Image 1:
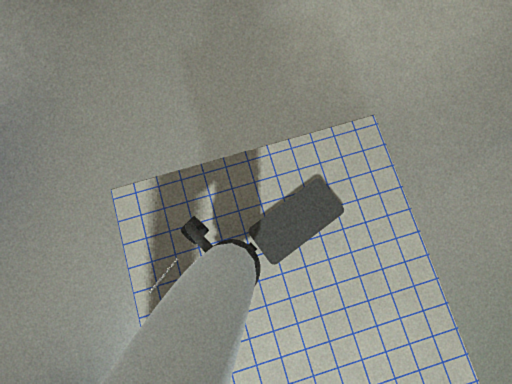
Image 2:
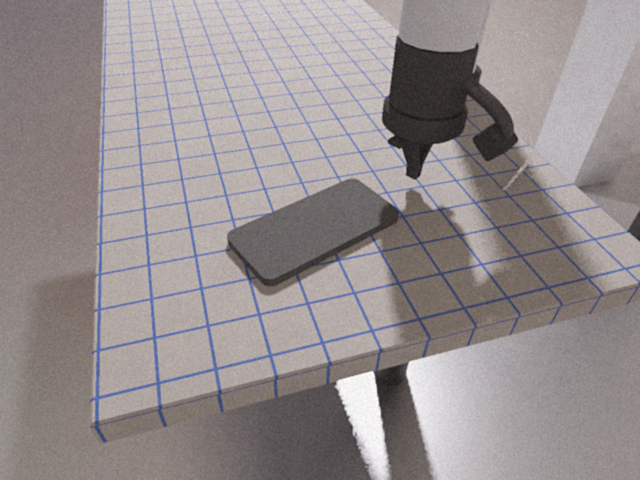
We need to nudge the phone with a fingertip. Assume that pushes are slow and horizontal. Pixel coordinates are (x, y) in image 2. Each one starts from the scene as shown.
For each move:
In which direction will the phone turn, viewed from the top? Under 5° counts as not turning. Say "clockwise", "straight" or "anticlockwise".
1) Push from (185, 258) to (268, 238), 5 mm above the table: straight
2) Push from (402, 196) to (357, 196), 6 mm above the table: anticlockwise
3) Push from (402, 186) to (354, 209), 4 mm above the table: straight
